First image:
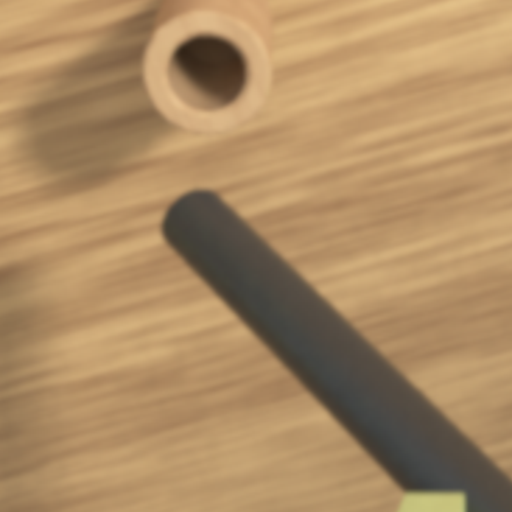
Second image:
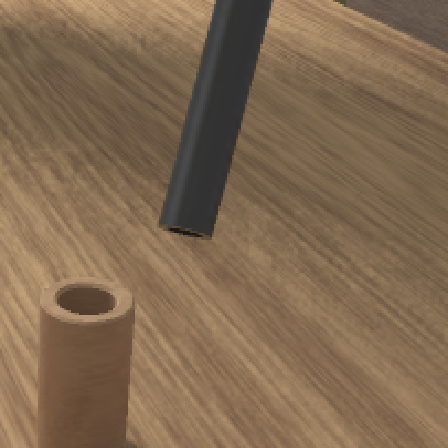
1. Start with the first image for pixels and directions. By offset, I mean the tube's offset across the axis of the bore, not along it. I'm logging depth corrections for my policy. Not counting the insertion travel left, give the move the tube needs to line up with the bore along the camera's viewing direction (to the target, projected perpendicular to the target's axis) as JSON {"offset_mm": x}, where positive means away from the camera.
{"offset_mm": -13.3}
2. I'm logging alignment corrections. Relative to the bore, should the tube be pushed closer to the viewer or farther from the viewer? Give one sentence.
It should be pushed closer to the viewer.
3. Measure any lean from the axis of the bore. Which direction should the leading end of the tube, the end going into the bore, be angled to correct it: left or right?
right
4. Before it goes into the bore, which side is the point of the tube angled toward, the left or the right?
It's angled toward the left.
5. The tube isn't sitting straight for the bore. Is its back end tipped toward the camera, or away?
Away
